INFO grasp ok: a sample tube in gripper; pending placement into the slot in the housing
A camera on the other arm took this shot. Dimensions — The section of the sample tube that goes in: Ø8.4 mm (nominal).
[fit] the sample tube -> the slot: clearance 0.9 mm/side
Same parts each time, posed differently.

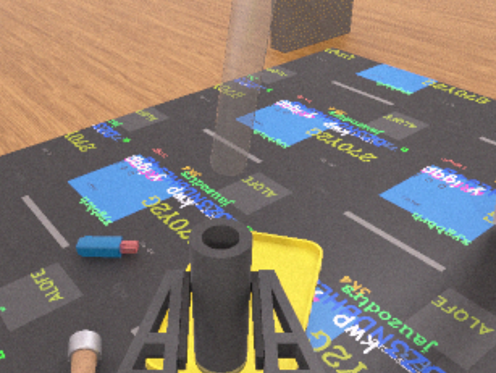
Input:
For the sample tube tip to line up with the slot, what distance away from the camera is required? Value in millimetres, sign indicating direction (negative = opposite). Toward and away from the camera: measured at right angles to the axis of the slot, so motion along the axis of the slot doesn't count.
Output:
-0.3
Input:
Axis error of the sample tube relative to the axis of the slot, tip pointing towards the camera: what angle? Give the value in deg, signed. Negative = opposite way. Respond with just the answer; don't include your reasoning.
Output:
1
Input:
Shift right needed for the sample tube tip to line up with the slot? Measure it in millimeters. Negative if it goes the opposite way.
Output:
-1.6
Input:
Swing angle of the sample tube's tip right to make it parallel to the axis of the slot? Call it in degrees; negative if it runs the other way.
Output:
7
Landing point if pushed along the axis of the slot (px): (226, 236)

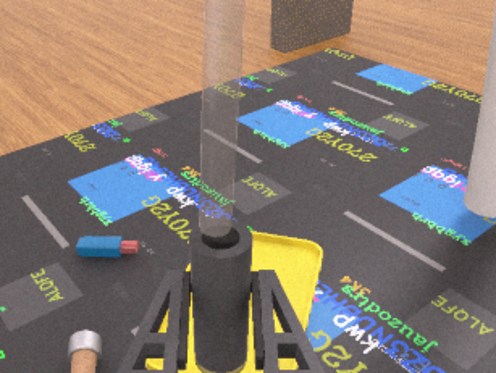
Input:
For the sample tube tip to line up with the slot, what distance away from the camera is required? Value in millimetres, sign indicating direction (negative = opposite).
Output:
-0.3
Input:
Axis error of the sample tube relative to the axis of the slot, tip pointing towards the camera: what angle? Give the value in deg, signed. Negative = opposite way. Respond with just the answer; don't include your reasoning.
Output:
5
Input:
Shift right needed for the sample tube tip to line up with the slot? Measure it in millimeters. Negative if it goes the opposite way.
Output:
1.5
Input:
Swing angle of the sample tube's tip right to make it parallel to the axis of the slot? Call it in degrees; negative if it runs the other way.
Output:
2
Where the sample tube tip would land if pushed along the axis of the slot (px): (215, 236)

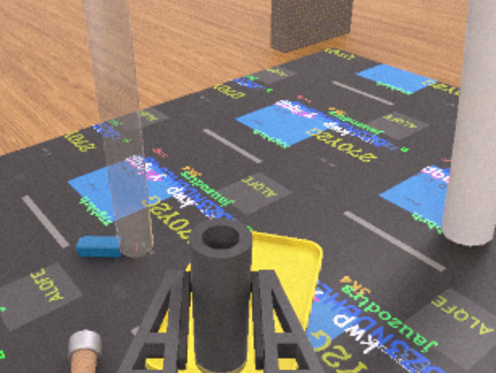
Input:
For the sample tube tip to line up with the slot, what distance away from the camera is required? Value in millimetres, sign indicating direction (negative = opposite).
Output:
3.9
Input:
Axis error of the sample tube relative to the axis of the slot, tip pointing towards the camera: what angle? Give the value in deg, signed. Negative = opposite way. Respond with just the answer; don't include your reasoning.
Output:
1
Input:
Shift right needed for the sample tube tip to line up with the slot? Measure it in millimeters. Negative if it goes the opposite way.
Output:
21.4
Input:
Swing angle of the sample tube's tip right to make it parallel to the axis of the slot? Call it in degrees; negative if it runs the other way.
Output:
0
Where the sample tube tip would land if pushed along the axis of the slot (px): (137, 252)

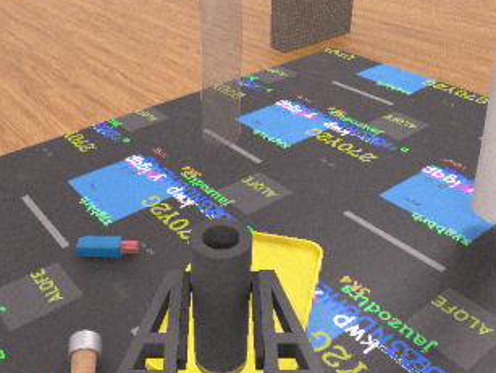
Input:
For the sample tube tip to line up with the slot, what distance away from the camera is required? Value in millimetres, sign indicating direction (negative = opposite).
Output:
0.0
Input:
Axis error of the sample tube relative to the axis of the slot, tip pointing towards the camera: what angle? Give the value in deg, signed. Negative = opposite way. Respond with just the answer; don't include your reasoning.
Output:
0
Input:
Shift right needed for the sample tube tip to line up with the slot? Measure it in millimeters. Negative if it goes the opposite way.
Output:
0.0
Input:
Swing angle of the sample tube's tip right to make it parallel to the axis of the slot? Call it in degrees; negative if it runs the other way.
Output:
0
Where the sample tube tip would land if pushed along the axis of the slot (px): (220, 237)

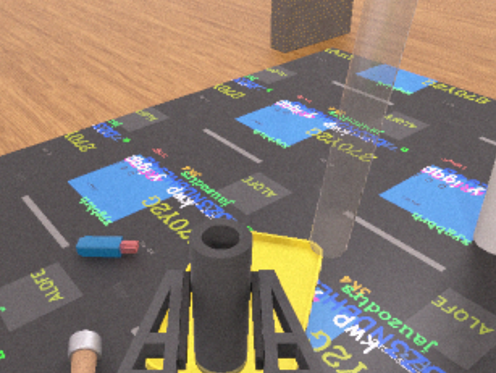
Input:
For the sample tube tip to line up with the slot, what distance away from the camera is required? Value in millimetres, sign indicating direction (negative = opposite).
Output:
11.9
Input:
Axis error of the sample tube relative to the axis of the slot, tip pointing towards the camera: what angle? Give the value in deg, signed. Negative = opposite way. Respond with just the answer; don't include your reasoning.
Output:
0
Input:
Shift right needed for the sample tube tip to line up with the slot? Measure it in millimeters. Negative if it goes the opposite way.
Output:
-25.5
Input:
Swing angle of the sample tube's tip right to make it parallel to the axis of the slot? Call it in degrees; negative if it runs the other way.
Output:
4
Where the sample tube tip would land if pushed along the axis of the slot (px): (322, 276)
